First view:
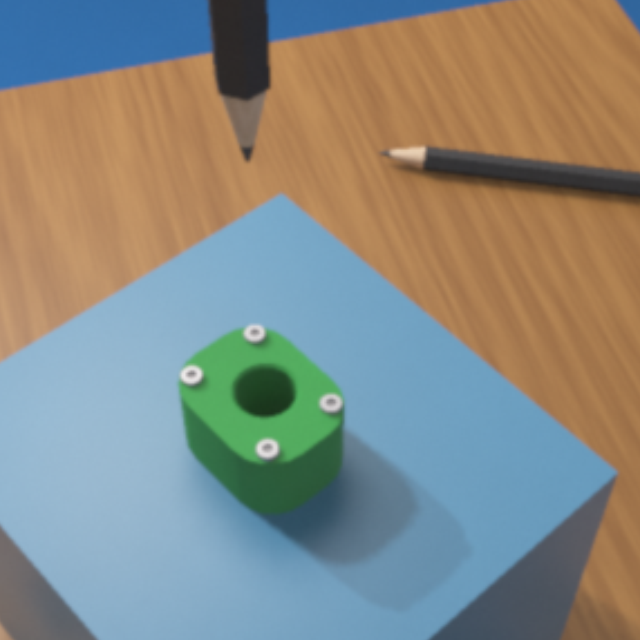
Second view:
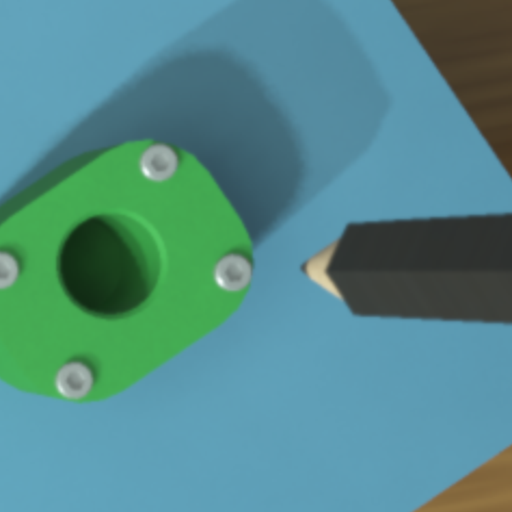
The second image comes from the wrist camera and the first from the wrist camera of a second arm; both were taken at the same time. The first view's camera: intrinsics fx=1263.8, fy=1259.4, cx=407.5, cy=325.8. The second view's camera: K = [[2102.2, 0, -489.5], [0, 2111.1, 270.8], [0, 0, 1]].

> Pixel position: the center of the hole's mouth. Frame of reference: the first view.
(265, 390)
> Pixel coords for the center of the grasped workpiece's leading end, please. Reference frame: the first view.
(247, 160)
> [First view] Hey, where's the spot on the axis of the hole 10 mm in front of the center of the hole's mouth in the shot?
(264, 365)
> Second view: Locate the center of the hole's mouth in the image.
(111, 263)
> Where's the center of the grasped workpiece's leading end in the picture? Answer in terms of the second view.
(305, 267)
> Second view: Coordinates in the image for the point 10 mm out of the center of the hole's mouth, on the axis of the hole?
(131, 263)
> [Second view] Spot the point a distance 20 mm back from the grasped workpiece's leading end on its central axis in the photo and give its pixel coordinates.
(379, 267)
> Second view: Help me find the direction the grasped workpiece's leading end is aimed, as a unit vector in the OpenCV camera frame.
[0.00, 0.00, 1.00]
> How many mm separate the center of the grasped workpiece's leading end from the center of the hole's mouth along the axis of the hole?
75.4 mm
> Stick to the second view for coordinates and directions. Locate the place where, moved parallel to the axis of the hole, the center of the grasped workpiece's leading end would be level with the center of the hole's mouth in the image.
(111, 271)
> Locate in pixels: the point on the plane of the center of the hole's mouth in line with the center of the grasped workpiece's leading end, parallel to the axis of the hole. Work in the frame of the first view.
(261, 390)
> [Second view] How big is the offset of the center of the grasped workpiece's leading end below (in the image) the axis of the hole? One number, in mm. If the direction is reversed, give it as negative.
1.1
